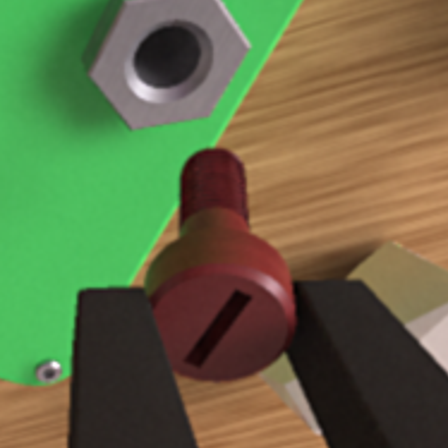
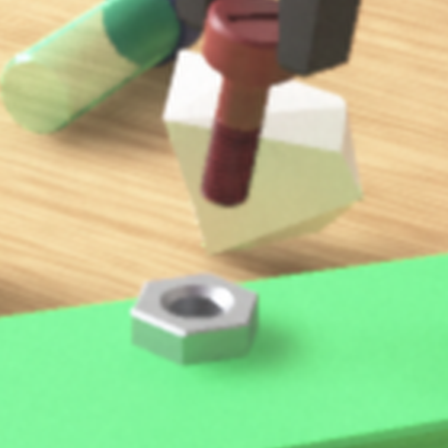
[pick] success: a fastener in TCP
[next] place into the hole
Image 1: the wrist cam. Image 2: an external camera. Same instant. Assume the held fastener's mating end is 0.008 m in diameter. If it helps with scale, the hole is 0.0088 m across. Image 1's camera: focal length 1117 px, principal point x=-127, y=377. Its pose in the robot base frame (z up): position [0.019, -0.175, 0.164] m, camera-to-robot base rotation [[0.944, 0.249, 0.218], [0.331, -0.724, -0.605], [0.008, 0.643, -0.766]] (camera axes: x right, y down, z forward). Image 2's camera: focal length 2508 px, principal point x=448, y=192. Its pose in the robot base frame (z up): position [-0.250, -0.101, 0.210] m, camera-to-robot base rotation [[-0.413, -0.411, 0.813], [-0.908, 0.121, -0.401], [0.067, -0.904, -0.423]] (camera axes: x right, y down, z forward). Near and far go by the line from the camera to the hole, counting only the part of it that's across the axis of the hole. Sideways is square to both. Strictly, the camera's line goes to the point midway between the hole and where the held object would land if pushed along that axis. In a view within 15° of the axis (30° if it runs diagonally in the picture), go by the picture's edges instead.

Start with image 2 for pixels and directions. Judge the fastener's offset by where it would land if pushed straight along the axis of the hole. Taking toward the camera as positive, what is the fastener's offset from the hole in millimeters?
-7.8 mm
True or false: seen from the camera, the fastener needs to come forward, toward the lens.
True
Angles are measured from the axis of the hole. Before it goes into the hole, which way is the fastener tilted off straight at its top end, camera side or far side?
Camera side
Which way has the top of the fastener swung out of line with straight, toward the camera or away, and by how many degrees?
Toward the camera, 10°
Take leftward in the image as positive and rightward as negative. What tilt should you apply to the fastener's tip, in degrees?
-8°
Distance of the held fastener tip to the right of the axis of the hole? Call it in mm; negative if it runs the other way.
3.8
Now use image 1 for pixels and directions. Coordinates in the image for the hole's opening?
x=169, y=62
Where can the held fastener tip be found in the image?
x=212, y=174
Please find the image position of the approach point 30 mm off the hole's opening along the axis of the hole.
x=226, y=179
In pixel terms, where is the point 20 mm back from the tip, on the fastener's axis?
x=214, y=261
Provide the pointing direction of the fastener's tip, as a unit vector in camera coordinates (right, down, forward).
[0.21, -0.62, 0.75]
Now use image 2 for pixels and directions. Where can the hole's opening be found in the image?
x=196, y=301
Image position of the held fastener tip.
x=224, y=193
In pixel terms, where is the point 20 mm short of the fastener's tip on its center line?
x=245, y=88
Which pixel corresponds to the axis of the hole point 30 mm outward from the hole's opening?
x=201, y=125
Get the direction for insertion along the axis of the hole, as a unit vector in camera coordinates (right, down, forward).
[-0.07, 0.90, 0.42]
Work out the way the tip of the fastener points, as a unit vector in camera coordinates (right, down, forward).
[-0.21, 0.80, 0.56]
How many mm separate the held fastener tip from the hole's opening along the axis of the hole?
15.0 mm
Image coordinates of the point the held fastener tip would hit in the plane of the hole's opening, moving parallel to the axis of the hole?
x=221, y=279
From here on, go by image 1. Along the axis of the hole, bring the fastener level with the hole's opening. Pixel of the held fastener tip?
x=185, y=117
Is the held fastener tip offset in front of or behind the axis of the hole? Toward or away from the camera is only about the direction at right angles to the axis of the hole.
Behind
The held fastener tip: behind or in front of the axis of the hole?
Behind
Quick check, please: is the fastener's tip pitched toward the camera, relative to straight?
No
